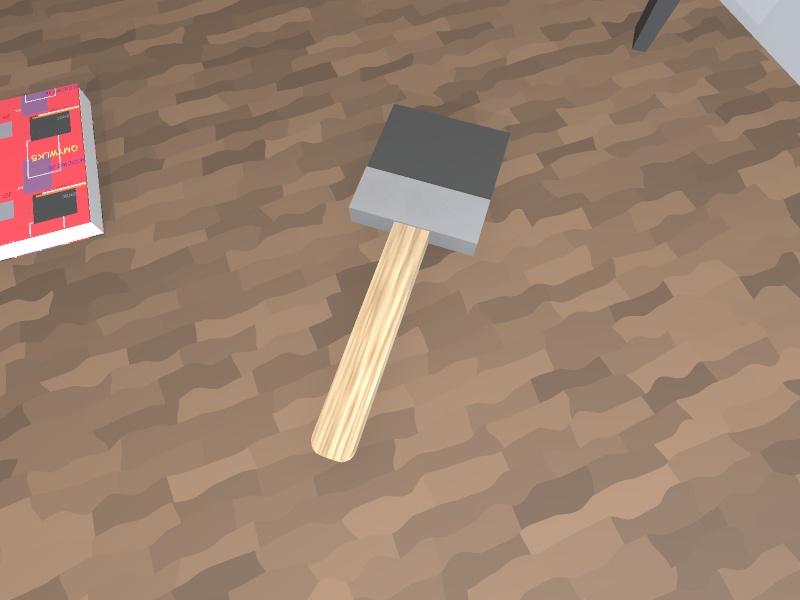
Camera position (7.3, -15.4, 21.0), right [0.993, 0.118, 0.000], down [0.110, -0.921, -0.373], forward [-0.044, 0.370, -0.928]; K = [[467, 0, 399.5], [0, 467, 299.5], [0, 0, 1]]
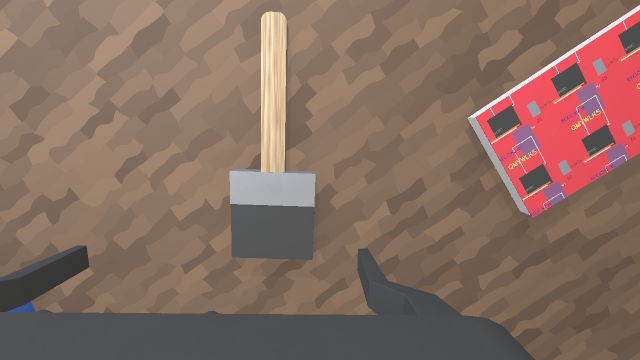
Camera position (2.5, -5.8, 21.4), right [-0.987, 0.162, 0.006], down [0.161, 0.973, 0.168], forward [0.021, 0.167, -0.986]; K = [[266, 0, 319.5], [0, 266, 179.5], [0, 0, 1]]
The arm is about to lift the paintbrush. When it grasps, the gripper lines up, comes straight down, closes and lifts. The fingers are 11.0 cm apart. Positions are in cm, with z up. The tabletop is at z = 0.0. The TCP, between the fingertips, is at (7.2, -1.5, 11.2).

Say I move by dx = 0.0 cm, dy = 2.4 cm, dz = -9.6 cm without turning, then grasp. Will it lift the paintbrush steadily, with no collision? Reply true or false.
false
